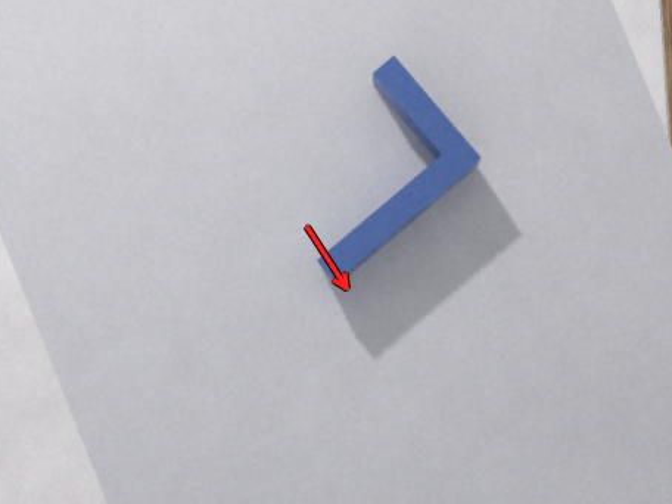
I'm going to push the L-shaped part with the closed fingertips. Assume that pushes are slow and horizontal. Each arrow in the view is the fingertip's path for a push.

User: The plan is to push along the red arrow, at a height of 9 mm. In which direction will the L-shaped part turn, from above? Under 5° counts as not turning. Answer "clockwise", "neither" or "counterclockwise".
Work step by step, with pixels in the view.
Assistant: The push goes from (307, 227) to (346, 287).
In the view, it goes mostly down.
The center of mass is at (405, 175).
The push's line passes left of the center of mass.
Pushing down, left of the center of mass, turns it counterclockwise.
Answer: counterclockwise
